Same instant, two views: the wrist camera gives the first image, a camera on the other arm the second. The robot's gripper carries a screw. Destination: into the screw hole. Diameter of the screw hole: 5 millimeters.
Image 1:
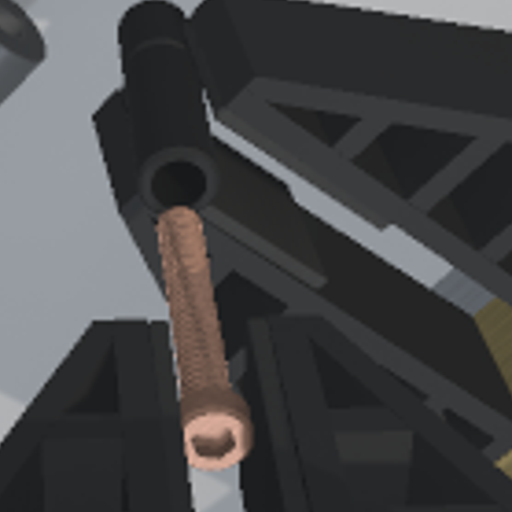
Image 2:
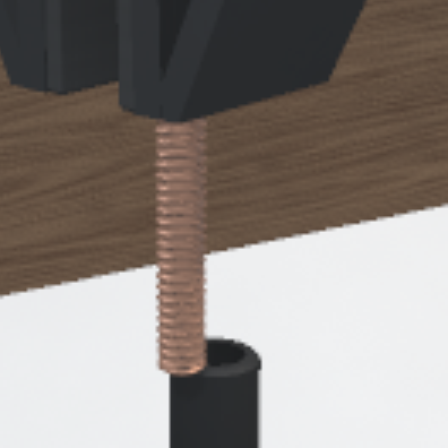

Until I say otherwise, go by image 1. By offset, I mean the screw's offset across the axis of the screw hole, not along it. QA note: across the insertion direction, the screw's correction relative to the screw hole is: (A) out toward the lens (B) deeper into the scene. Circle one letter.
A
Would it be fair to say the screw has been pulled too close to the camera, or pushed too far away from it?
pushed
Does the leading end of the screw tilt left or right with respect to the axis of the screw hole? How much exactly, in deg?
0°
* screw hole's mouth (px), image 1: (178, 184)
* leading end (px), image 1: (179, 224)
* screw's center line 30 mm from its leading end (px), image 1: (213, 439)
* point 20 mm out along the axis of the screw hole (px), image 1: (200, 316)
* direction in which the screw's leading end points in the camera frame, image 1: [0.00, -0.50, 0.86]
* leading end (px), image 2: (181, 366)
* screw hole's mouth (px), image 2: (214, 353)
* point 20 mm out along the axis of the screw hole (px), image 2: (216, 117)
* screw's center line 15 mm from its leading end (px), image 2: (181, 188)
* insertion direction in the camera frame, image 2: [0.03, 0.94, 0.33]
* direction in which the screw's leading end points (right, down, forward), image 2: [0.03, 0.94, 0.33]
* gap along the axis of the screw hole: 0.1 mm
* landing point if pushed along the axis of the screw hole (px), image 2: (181, 368)
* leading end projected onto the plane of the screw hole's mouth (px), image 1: (178, 223)
